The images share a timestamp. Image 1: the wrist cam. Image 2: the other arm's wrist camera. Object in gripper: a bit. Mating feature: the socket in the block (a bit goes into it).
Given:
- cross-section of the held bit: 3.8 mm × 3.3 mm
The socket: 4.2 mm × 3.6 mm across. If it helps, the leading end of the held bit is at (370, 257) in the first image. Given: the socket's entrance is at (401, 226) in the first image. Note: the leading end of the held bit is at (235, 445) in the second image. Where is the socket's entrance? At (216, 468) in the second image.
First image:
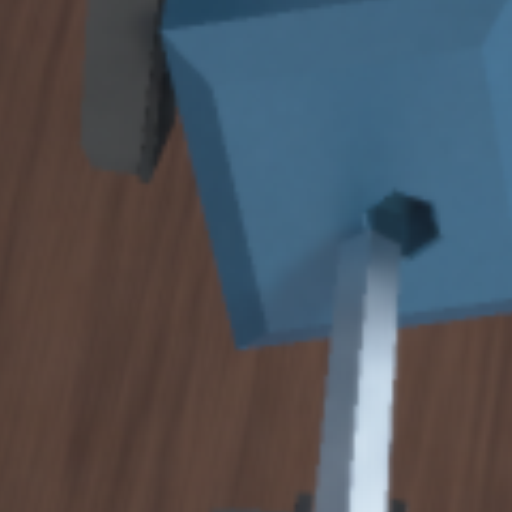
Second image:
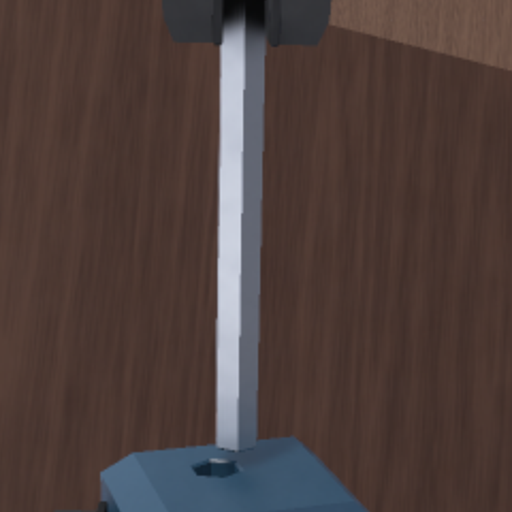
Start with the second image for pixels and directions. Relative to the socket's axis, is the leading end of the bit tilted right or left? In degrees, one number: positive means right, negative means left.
-1
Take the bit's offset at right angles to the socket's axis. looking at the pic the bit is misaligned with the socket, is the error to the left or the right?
to the right
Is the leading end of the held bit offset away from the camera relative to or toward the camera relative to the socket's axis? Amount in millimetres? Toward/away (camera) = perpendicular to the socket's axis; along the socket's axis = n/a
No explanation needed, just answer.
1.2 mm away
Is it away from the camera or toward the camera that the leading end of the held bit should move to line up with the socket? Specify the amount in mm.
1.2 mm toward
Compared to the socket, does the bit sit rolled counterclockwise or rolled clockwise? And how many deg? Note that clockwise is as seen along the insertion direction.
11° clockwise
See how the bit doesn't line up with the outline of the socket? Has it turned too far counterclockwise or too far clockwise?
clockwise
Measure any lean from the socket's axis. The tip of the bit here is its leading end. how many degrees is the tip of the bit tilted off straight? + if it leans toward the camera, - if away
-2°
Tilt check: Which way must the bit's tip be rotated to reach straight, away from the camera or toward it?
The tip must be rotated 2° toward the camera.
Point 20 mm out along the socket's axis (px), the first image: (398, 436)
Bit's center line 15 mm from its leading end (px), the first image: (358, 406)
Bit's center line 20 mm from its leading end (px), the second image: (239, 211)
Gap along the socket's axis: 1.6 mm
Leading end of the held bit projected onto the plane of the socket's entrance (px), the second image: (236, 462)
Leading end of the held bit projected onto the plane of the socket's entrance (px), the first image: (370, 242)
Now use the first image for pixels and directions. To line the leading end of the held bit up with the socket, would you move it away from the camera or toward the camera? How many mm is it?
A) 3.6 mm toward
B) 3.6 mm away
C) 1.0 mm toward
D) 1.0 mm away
C
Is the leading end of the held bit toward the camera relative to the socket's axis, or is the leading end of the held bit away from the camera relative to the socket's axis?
Away
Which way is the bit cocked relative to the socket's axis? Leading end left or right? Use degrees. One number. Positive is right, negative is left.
1
